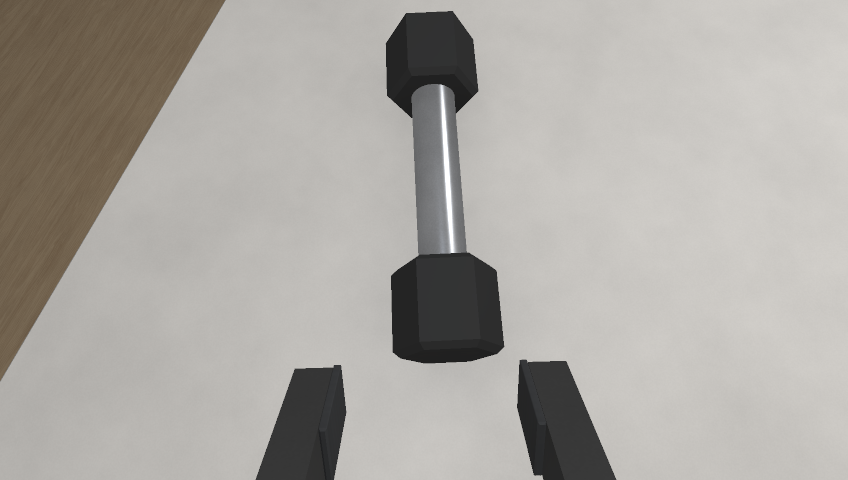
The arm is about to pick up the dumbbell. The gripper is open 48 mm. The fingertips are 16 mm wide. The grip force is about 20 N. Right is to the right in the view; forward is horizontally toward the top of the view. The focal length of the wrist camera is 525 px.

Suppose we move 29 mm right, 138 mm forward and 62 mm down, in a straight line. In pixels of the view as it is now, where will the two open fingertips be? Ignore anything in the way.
(441, 106) and (540, 103)

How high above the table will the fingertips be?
55 mm

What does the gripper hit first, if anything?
Nothing
